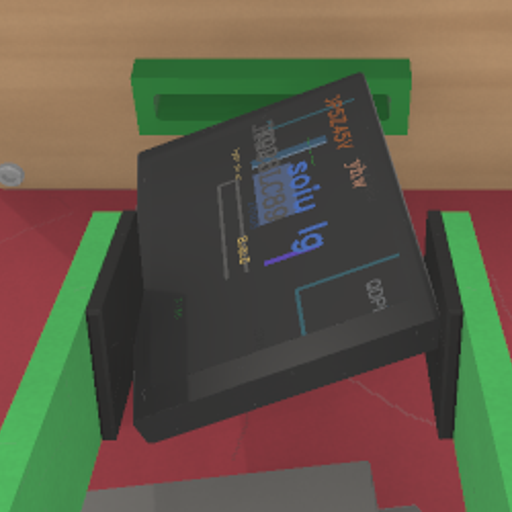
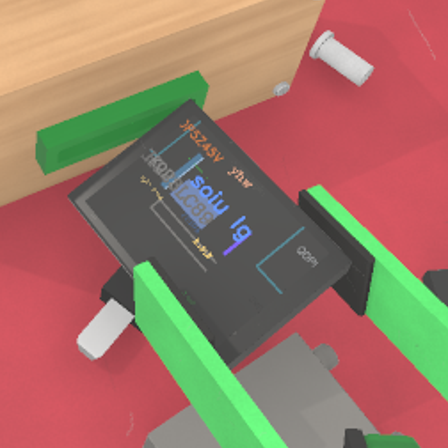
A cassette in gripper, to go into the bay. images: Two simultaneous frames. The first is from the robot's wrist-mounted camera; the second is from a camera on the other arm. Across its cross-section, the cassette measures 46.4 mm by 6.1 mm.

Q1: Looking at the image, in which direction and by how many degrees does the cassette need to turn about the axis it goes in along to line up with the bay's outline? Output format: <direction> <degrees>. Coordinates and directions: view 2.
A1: clockwise 19
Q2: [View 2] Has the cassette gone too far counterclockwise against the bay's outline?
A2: Yes
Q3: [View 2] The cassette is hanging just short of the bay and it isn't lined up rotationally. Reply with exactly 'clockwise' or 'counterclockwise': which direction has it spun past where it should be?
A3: counterclockwise
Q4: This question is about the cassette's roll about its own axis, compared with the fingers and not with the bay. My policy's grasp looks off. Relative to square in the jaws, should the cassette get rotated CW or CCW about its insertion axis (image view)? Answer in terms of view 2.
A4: CW
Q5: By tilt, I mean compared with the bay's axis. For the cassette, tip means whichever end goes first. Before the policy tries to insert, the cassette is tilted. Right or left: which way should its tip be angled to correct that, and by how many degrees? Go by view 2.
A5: Right, 9 degrees
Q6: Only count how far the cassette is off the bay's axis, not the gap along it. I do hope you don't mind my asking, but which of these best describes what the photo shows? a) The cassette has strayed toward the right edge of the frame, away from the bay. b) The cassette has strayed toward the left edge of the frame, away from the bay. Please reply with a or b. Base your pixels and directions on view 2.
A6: b
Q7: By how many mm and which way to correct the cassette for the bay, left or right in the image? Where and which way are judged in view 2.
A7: 2 mm right
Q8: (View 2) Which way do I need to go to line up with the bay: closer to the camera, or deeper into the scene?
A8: Deeper into the scene.
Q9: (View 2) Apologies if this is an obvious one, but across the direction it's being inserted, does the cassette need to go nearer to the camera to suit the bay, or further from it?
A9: further
